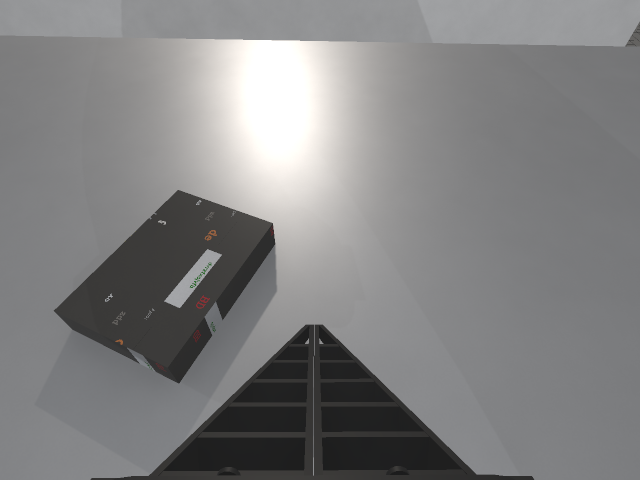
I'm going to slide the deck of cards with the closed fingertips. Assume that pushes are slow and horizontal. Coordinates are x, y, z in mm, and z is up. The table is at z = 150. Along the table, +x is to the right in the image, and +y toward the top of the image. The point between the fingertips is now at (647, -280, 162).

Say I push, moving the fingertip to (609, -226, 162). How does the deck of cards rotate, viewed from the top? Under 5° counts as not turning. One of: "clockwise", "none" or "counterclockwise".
counterclockwise
